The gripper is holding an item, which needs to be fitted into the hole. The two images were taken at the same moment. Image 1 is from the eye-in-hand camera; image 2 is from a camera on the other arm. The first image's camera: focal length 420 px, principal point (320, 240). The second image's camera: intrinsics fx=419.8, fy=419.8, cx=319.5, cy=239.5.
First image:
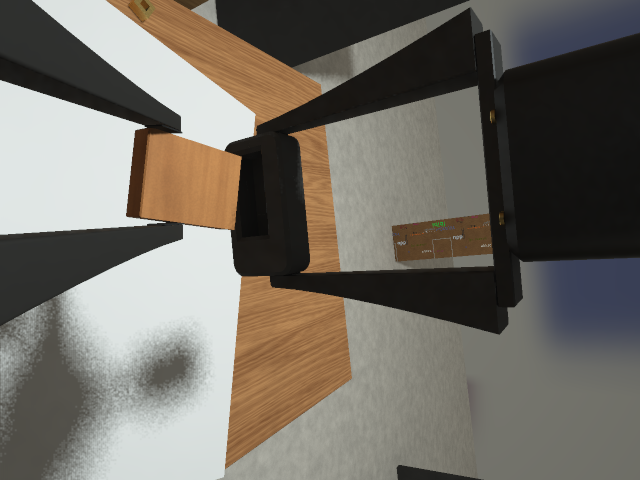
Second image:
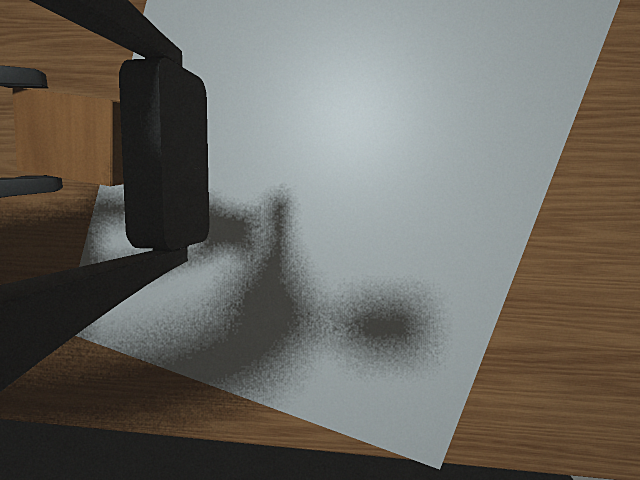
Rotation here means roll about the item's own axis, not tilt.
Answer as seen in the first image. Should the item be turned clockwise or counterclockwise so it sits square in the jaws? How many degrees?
0 degrees
